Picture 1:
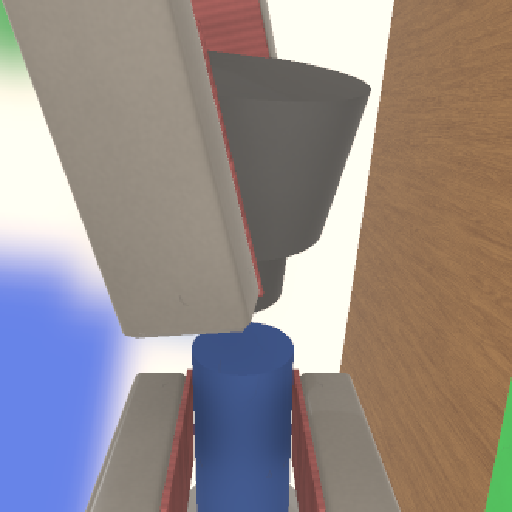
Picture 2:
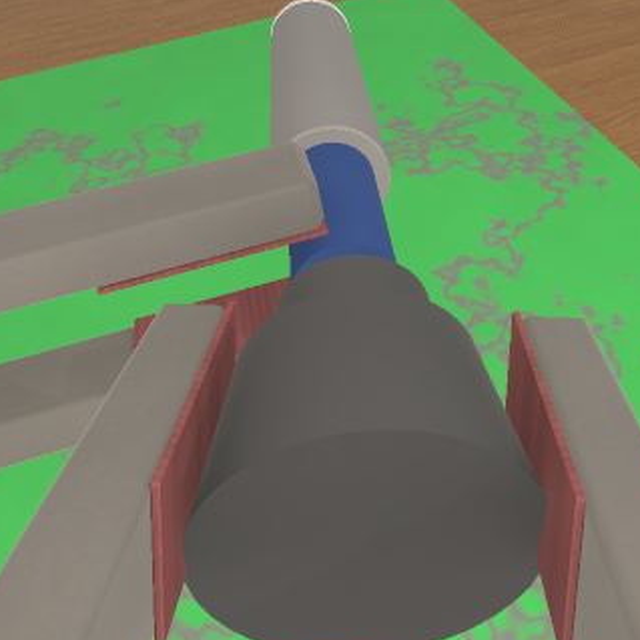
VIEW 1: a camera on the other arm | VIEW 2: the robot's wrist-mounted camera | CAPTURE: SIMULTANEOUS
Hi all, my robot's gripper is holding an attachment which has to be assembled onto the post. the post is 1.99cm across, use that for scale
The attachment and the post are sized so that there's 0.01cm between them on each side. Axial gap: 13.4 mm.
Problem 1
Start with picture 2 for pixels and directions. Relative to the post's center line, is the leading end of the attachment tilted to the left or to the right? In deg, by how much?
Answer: 3° right
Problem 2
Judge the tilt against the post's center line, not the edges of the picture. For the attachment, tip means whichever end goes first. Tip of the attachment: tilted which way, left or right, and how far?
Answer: 3° to the right
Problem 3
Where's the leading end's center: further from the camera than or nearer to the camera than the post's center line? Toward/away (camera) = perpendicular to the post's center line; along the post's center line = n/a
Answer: Nearer
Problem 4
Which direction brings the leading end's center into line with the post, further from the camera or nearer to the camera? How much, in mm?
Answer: 5.1 mm further
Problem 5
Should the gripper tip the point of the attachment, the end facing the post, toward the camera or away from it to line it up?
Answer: Away from it
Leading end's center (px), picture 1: (215, 282)
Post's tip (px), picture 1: (242, 346)
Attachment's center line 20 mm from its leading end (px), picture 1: (225, 181)
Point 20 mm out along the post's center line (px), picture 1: (242, 251)
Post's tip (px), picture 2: (346, 291)
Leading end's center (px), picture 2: (353, 314)
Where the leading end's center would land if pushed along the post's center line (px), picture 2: (346, 266)
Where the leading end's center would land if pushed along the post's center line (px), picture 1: (216, 344)
